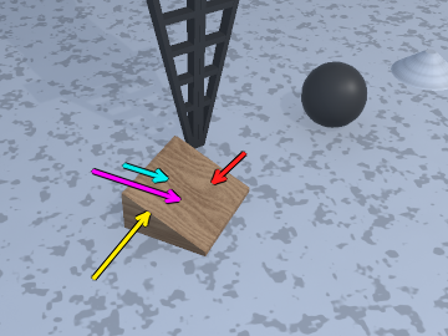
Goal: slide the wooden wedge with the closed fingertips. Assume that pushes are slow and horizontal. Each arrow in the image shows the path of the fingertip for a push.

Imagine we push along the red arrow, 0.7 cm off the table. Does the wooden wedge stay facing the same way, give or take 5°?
No
